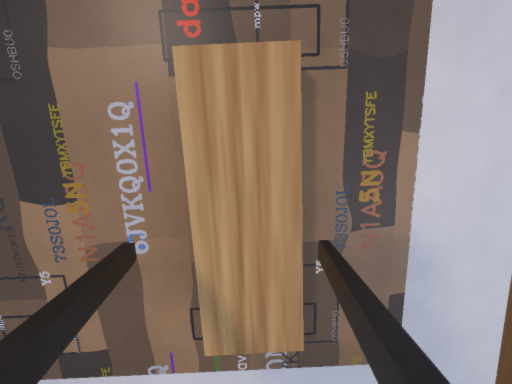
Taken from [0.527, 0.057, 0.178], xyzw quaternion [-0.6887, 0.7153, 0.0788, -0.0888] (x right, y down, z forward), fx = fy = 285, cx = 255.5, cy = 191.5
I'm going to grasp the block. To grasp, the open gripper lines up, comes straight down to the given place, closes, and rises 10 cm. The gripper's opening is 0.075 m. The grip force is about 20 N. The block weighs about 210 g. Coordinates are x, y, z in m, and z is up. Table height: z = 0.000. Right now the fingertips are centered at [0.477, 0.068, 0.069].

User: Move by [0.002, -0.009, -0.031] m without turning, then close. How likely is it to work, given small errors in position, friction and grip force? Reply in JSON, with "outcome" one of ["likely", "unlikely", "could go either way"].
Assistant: {"outcome": "could go either way"}

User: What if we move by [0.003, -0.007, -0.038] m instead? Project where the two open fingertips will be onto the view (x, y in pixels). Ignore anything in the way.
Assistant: [176, 215] and [315, 213]

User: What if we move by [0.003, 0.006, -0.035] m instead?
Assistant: [149, 217] and [291, 216]
